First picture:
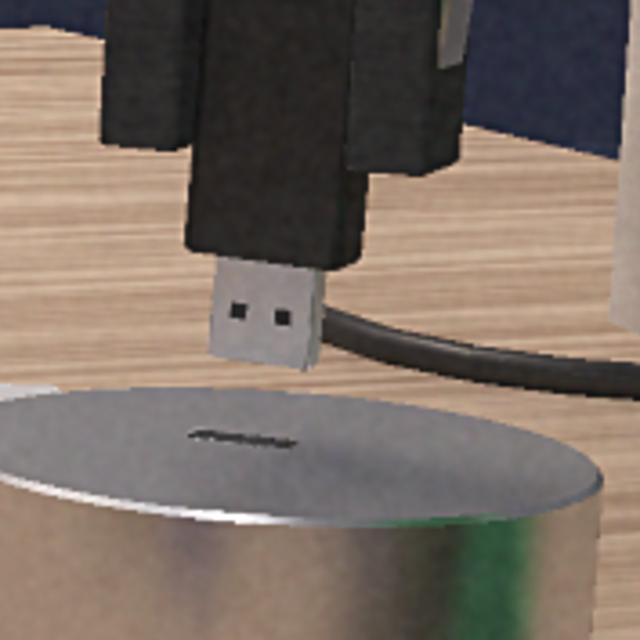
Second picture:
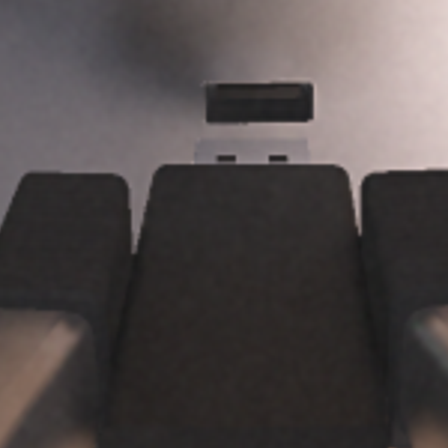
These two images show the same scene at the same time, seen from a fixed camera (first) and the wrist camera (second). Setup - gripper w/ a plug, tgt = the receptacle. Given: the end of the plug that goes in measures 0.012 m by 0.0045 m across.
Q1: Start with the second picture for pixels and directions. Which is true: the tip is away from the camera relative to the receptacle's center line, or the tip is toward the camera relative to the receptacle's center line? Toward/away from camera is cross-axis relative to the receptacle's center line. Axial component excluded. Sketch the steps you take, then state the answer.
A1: The second picture: tip at x=253, y=156, receptacle at x=259, y=103
The first picture: tip at x=262, y=360, receptacle at x=242, y=439
Let g be the gap along the axis, d the offset away from the second picture's camera, and s the offset to the right in the second picture
s ≈ -0.9 mm
In the second picture it looks 5.8 mm out along the axis: 0.37 g + 0.93 d + 0.01 s = 5.8
In the first picture it looks 9.1 mm out along the axis: 0.98 g + 0.18 d + 0.05 s = 9.1
Solving: g = 8.8 mm, d = 2.7 mm
Answer: Away
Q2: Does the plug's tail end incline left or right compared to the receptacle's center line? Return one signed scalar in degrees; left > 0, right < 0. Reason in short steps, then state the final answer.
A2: Tip at x=253, y=156
30 mm back along its center line: x=248, y=303
If it were straight, that would be at x=259, y=302
The difference has a component of 10.2 px left
At about 12.18 px/mm, that's 10.2 / 12.18 = 0.8 mm
Its tail end leans asin(0.8 / 30) = 2° that way, so its tip points right
Answer: 2
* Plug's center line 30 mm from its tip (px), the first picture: x=286, y=99
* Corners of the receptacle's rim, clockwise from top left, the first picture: x=184, y=436, x=197, y=429, x=301, y=442, x=288, y=449
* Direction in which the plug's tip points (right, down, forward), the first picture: [-0.07, 0.98, 0.21]
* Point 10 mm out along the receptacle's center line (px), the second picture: x=260, y=137
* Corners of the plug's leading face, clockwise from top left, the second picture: x=196, y=137, x=309, y=137, x=309, y=175, x=197, y=175
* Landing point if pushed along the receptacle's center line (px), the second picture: x=252, y=125
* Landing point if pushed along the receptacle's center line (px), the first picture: x=257, y=436
